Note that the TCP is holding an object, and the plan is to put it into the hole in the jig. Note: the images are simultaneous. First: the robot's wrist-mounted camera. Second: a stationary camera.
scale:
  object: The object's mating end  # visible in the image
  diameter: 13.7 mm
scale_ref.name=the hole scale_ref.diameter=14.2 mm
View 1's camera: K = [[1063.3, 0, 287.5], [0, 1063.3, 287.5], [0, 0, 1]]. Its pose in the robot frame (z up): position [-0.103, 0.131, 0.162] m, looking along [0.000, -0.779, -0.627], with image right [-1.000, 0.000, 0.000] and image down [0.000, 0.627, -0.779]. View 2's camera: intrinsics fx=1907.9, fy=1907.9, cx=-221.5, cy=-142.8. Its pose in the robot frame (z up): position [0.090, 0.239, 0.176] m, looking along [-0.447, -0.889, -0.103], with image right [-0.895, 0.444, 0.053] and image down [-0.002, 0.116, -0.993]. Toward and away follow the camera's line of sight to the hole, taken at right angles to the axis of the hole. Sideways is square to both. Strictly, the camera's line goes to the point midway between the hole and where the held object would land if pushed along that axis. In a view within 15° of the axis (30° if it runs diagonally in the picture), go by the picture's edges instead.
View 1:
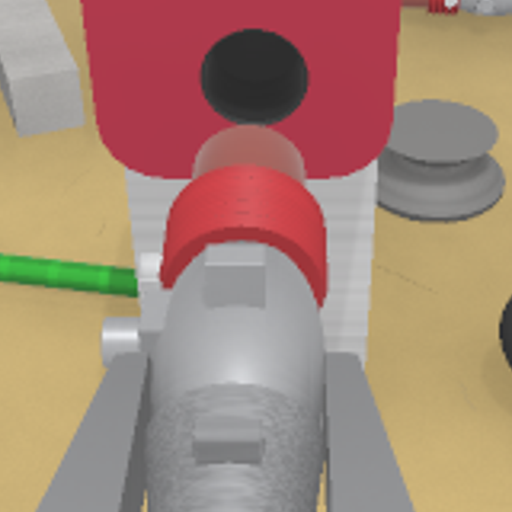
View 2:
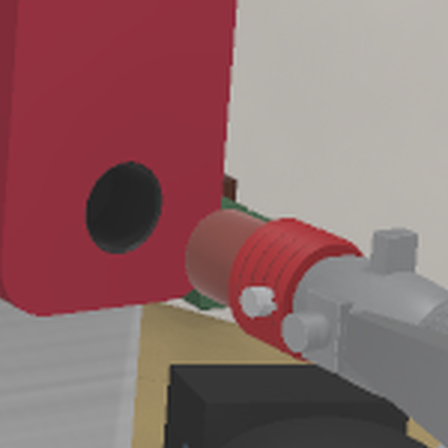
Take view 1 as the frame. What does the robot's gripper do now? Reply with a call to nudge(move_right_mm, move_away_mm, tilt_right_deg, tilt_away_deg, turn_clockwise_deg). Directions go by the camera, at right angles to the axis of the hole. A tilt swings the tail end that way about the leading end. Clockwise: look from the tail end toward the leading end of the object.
nudge(0.0, 0.0, 0, 0, 0)
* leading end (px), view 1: x=249, y=171
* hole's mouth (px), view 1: x=254, y=79
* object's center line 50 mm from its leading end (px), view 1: x=233, y=483
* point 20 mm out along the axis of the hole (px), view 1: x=250, y=154
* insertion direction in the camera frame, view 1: [0.00, -0.63, 0.78]
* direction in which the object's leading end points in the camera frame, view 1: [0.00, -0.63, 0.78]
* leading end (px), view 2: x=219, y=252
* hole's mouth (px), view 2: x=124, y=208
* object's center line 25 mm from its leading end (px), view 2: x=336, y=306
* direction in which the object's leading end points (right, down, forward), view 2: [-0.44, -0.12, 0.89]
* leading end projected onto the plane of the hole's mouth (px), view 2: x=124, y=208
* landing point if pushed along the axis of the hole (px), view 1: x=254, y=79
